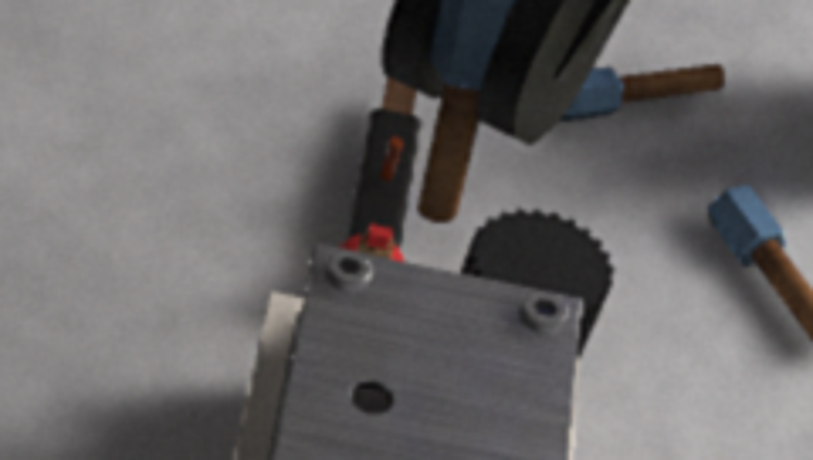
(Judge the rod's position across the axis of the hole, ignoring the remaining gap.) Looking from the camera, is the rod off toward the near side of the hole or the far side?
Far side
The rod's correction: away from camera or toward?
Toward the camera.
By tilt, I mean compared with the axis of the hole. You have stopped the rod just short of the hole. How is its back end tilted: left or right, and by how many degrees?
Left, 4°
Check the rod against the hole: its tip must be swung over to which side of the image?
Left
